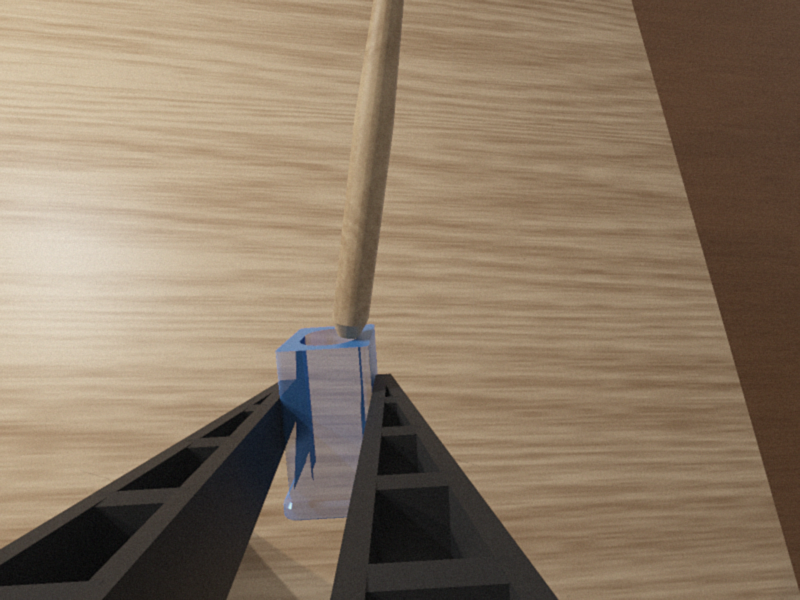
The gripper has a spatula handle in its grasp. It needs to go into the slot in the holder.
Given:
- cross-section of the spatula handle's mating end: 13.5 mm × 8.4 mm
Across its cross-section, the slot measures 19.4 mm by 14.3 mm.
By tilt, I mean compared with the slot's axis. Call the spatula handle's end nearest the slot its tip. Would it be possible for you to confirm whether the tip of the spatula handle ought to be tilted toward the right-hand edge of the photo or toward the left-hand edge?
It ought to be tilted toward the right-hand edge.
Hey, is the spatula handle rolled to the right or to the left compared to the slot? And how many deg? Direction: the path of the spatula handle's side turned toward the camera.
left, 1.9 degrees
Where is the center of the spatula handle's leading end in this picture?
(349, 333)
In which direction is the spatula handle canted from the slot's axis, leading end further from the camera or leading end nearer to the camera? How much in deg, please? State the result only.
further, 6.9 degrees
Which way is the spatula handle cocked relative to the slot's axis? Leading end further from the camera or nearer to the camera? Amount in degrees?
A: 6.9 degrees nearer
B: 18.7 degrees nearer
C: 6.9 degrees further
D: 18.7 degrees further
C
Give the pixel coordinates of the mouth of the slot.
(330, 336)
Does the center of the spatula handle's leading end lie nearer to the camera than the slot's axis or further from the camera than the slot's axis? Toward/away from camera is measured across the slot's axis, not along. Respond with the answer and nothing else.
nearer
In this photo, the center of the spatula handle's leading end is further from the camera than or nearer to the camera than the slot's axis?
nearer
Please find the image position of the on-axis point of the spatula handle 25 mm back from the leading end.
(361, 233)
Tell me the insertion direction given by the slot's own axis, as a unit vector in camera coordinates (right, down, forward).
[0.06, 0.99, 0.12]
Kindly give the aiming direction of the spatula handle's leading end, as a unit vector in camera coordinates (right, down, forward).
[-0.14, 0.97, 0.20]
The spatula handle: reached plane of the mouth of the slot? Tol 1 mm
yes
